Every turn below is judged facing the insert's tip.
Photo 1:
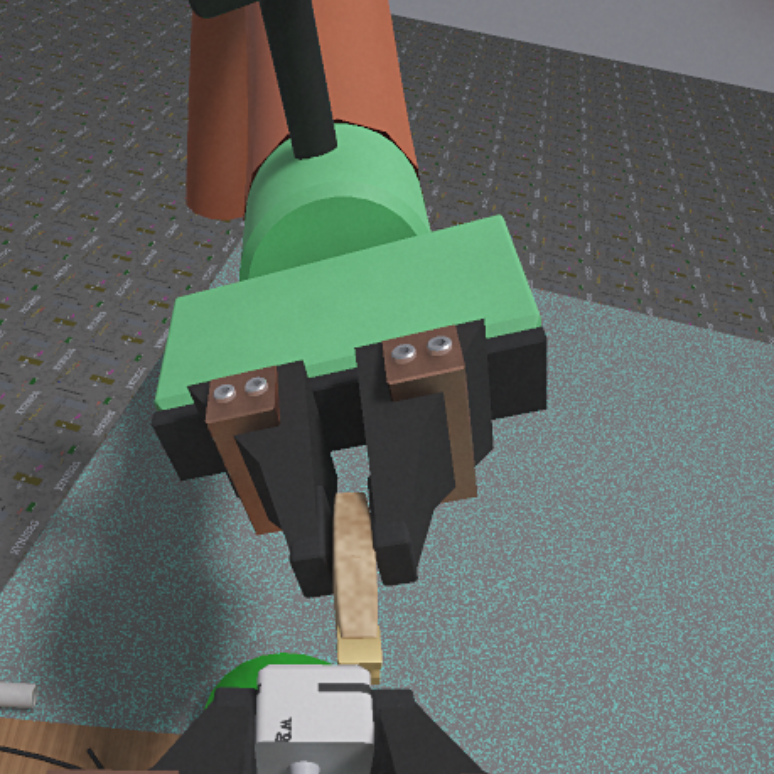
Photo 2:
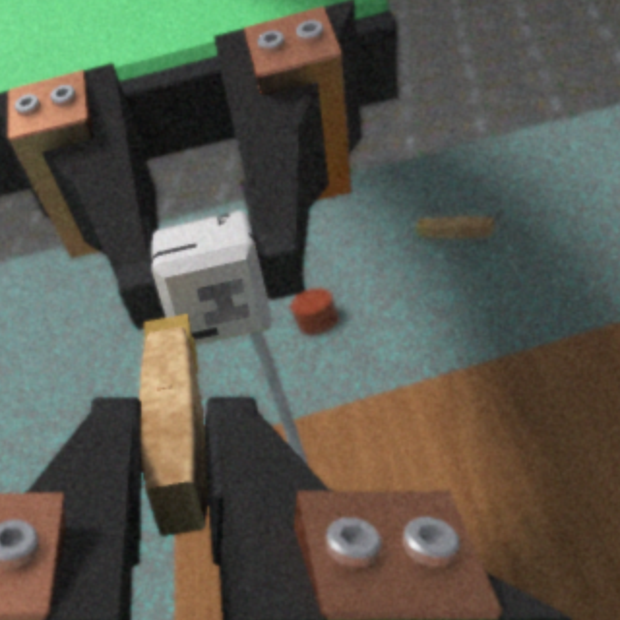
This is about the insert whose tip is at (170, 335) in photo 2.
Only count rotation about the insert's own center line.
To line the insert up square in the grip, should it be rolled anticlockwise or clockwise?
anticlockwise
